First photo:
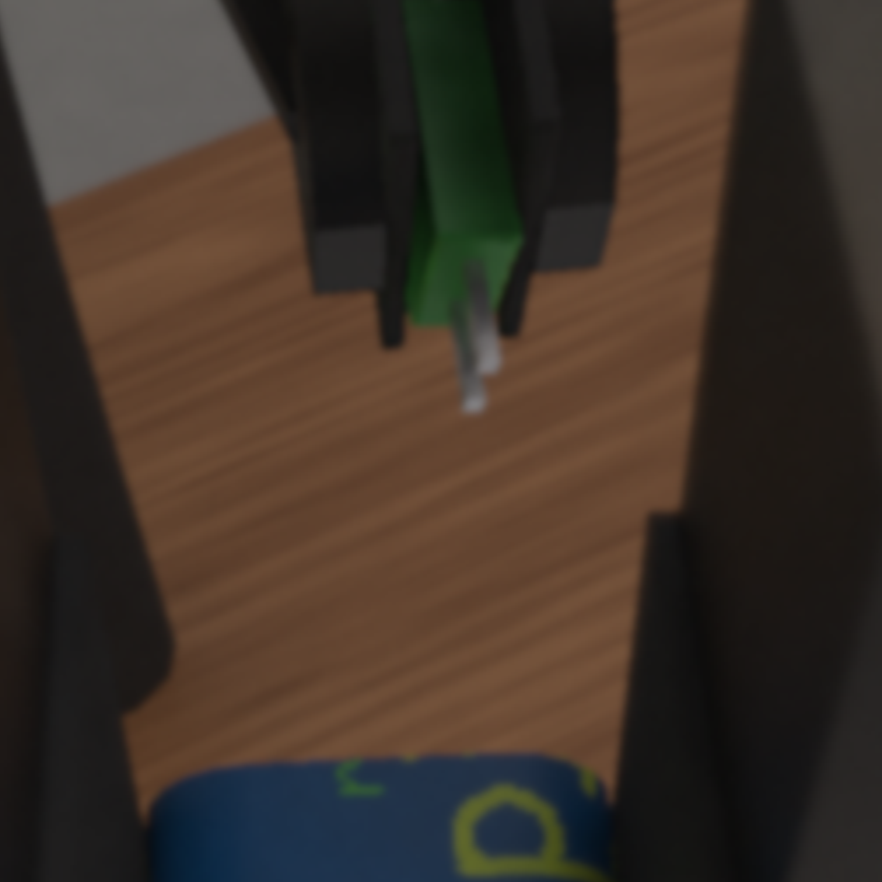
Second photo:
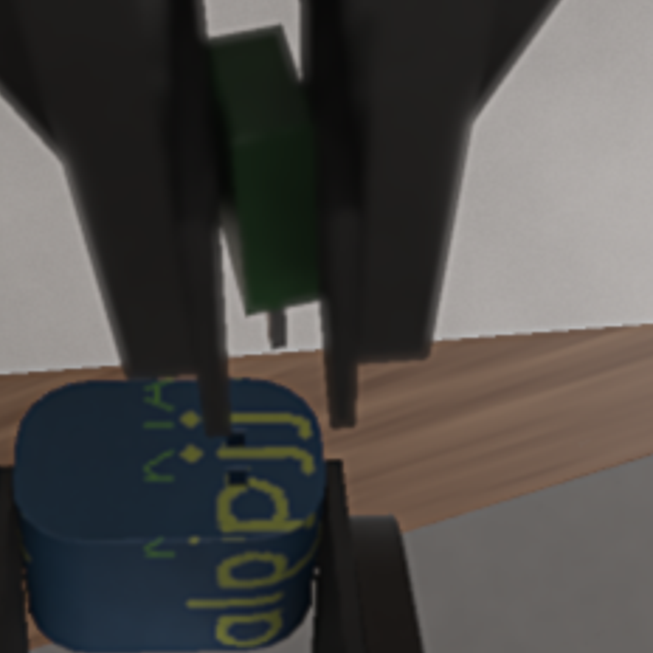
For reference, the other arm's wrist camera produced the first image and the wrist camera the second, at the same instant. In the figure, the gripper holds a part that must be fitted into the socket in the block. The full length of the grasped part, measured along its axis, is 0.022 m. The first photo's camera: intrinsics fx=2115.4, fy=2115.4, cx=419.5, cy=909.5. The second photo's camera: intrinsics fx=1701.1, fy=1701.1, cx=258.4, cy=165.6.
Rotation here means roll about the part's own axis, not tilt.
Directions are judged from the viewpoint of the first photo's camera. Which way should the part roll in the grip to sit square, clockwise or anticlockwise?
anticlockwise

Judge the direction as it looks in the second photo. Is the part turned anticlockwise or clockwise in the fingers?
anticlockwise
